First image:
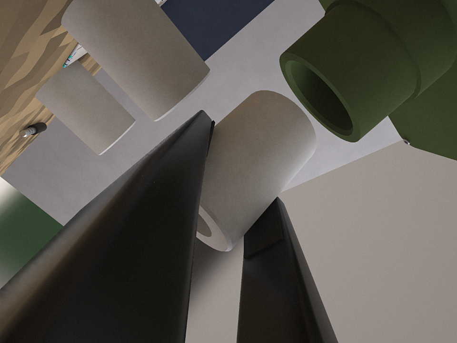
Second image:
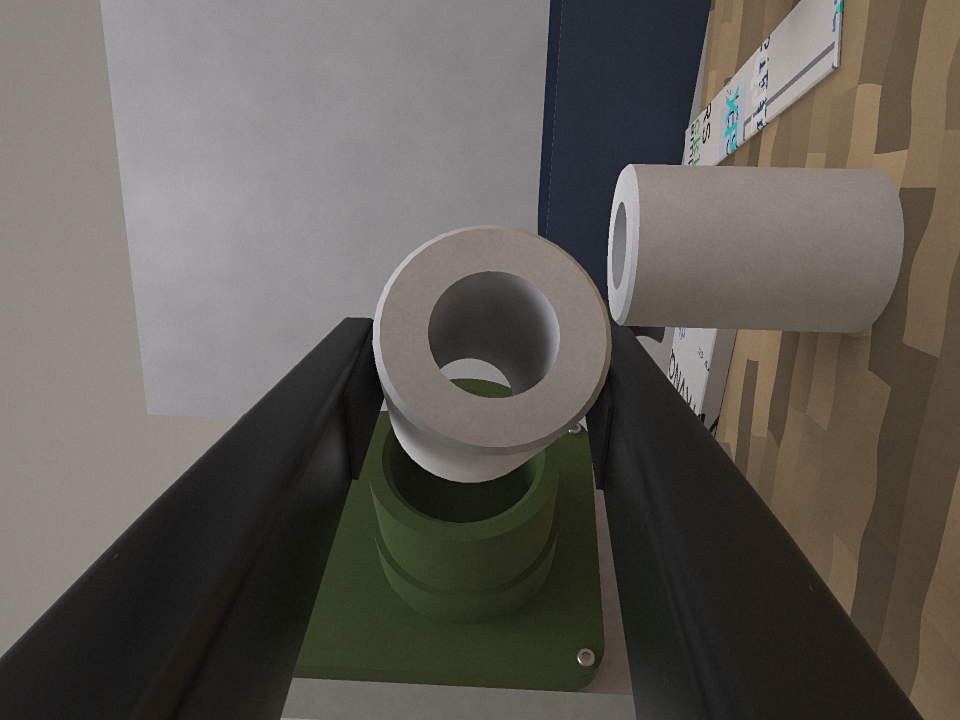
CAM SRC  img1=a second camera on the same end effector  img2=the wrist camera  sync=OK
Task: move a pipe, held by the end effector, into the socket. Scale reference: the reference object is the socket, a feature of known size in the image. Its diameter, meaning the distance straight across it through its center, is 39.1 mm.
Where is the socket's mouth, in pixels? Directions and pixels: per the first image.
[317, 99]

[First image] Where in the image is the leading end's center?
[278, 128]

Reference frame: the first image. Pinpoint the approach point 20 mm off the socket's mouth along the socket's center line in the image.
[283, 129]

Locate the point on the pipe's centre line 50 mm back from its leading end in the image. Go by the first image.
[202, 204]

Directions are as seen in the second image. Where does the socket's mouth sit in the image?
[463, 452]

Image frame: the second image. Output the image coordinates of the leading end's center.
[469, 401]

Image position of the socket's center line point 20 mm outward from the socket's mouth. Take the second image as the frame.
[461, 404]

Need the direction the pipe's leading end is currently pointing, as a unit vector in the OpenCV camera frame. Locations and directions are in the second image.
[-0.08, 0.25, 0.97]

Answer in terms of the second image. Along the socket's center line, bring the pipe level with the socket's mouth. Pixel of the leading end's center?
[471, 452]

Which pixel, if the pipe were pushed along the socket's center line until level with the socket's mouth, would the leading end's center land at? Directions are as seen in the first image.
[315, 95]

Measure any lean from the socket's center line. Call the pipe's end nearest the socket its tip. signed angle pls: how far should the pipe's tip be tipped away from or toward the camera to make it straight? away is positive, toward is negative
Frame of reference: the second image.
-27.7°

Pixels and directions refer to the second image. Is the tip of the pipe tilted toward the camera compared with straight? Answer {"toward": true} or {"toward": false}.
{"toward": false}
